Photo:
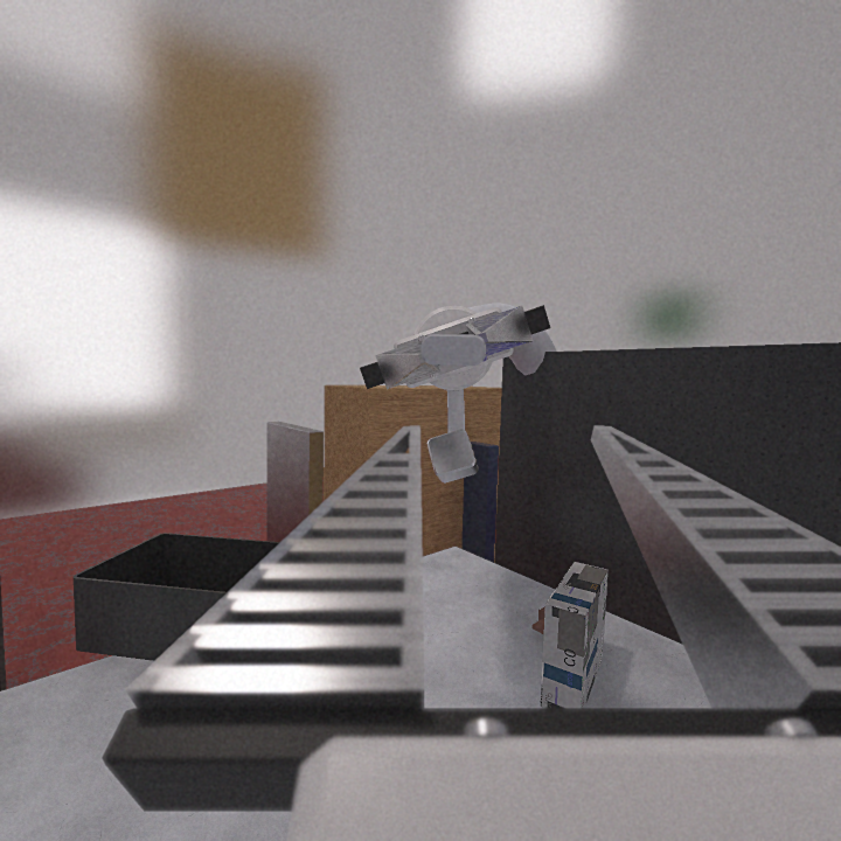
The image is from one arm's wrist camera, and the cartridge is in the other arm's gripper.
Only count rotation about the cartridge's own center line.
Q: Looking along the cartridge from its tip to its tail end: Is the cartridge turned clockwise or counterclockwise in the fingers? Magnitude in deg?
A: clockwise, 20 deg
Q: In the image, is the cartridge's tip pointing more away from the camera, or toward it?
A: toward
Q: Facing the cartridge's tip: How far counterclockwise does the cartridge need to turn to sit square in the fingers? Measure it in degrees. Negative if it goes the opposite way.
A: 20
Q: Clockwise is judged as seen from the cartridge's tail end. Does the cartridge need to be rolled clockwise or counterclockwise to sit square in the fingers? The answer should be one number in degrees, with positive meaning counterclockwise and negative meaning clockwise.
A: -20
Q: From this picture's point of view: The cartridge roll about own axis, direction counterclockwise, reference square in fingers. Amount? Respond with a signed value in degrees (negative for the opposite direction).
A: -20
